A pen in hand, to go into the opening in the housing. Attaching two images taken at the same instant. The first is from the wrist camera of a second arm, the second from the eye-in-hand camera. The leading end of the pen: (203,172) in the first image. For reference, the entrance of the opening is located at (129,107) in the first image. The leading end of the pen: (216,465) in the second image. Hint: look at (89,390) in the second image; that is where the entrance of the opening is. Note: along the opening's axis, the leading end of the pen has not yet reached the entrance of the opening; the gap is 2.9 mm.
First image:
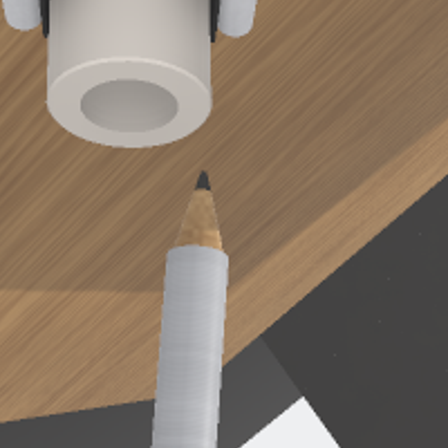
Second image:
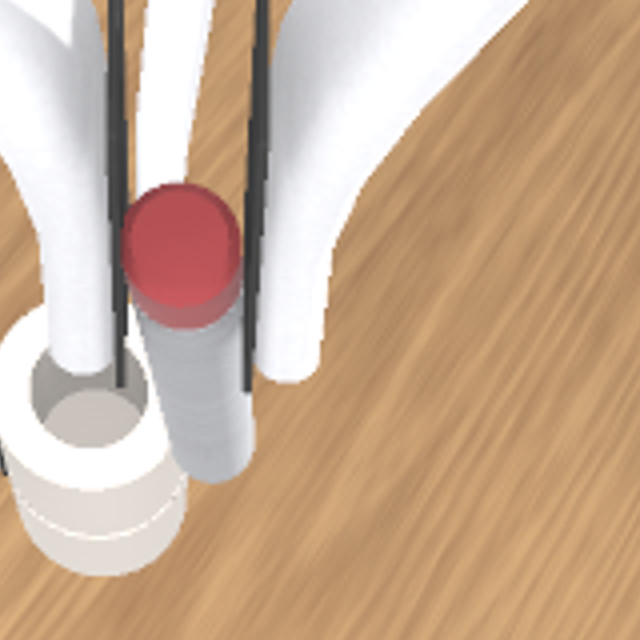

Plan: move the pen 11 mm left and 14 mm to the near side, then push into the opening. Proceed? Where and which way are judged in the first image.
No. Swing the pen's tail end 5 deg right and 4 deg to the near side, pivoting on its leading end. Then make that move, and slide it straight in.
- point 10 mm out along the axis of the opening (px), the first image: (129,166)
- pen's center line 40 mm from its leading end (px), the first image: (186,414)
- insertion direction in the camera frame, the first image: [-0.03, -0.94, 0.33]
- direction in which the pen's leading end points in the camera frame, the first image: [0.06, -0.96, 0.26]
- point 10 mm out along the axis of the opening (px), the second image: (85,363)
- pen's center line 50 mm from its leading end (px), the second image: (200,367)
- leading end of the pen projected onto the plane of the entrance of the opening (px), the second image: (215,471)
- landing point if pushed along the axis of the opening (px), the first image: (203,155)
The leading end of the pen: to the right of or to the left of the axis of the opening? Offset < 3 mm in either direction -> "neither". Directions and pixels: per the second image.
right
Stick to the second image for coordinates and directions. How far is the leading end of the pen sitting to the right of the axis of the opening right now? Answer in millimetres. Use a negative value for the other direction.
+15
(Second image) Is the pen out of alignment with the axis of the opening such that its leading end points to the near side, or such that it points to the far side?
far side
